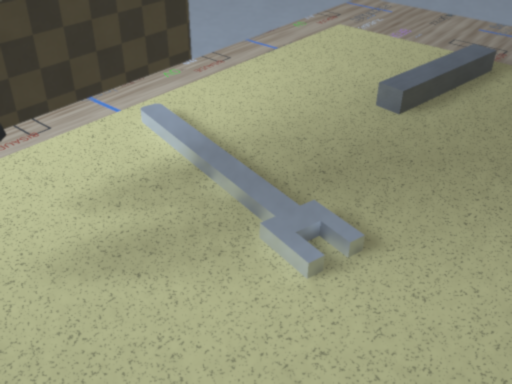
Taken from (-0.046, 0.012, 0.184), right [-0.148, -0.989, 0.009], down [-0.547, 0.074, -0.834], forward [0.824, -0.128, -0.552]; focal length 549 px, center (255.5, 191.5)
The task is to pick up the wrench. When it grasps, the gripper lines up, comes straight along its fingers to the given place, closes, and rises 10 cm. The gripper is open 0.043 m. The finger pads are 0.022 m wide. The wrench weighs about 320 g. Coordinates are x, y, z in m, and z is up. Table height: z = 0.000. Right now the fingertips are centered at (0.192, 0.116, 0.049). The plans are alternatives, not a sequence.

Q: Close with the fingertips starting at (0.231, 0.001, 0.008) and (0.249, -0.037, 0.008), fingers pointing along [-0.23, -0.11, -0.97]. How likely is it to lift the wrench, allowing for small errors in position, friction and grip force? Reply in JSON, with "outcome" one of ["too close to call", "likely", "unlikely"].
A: {"outcome": "likely"}

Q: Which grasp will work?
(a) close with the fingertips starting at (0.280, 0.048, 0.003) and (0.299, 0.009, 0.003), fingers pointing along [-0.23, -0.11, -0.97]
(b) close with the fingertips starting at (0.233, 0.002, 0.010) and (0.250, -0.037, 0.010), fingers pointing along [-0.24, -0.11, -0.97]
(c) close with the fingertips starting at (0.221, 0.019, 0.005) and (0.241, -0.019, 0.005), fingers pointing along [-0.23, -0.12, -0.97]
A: (b)

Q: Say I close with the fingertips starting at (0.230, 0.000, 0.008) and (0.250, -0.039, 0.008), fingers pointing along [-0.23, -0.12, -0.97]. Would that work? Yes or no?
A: Yes

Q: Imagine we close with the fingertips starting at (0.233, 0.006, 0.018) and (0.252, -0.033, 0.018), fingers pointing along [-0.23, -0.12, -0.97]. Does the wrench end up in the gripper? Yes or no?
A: No

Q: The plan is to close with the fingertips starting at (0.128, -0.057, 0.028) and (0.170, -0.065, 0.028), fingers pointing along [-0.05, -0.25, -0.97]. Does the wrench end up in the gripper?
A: No.

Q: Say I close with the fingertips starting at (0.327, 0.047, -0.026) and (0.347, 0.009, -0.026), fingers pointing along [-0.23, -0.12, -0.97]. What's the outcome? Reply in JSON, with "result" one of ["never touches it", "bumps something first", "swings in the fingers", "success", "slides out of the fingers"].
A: {"result": "bumps something first"}

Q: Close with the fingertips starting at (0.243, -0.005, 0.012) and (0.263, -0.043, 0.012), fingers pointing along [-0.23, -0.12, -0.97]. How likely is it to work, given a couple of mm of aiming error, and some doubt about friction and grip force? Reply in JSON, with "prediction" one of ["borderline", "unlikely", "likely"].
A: {"prediction": "borderline"}
